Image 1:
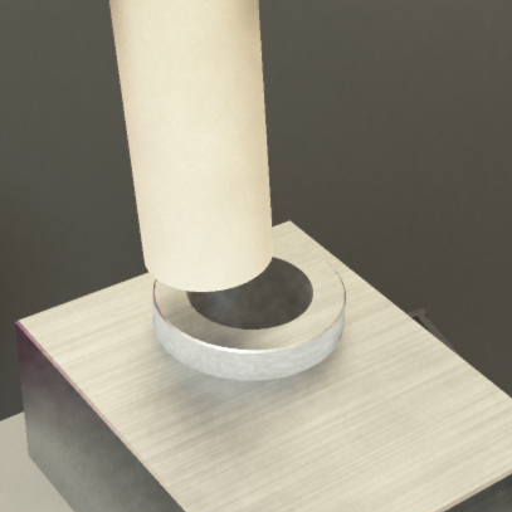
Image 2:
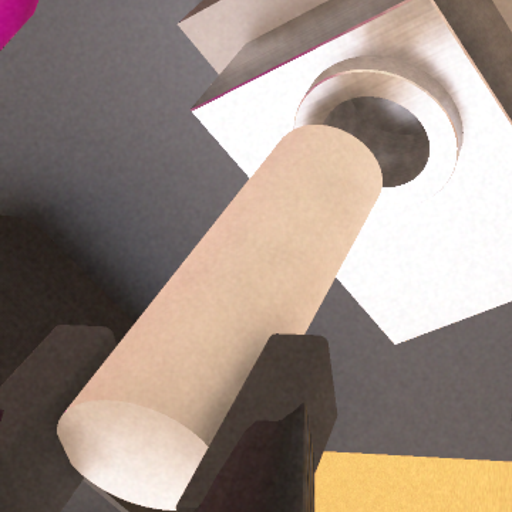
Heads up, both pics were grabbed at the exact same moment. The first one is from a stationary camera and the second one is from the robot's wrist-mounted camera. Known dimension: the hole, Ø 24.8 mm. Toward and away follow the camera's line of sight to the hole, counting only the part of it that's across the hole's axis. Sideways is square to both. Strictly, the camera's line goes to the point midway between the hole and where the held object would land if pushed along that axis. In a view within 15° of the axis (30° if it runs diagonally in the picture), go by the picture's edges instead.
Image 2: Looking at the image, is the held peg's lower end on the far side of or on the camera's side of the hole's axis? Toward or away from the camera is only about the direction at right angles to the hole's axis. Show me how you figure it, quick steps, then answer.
Image 2: tip at (328, 172), hole at (375, 143)
Image 1: tip at (209, 252), hole at (250, 290)
Let g be the gap along the axis, d the offset away from image 2's camera, and s the offset to the right in image 2
s ≈ -6.8 mm
In image 2 it looks 9.7 mm out along the axis: 0.58 g + 0.81 d + 0.02 s = 9.7
In image 1 it looks 6.8 mm out along the axis: 0.8 g - 0.57 d - 0.2 s = 6.8
Solving: g = 10.2 mm, d = 4.8 mm
=> far side
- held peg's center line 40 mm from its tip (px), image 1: (190, 62)
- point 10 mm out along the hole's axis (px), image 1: (251, 248)
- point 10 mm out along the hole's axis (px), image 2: (365, 168)
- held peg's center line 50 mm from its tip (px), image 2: (219, 336)
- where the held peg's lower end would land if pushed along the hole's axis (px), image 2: (340, 147)
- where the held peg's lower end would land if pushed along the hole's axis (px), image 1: (208, 295)
